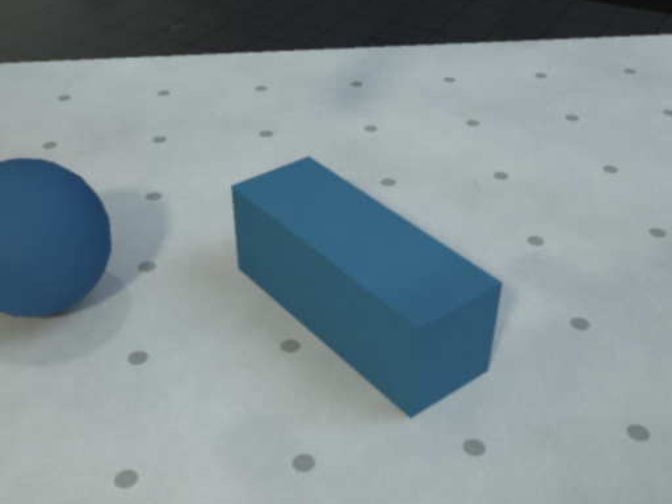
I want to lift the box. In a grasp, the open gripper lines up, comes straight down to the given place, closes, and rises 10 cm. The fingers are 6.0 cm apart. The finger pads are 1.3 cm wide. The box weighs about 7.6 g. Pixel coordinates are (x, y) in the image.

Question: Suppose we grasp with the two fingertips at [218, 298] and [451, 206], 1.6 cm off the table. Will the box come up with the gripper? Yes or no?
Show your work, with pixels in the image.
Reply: Way in: clear.
The fingers overlap it by 0.7 cm from their tips.
Width at the pads: 2.1 cm
Once gripped, the pads press on it head-on.
Weight: about 7.6 g
Center of mass: [355, 274], 0.4 cm horizontally from the middle of where it's gripped
The pads can hold that.
Answer: Yes
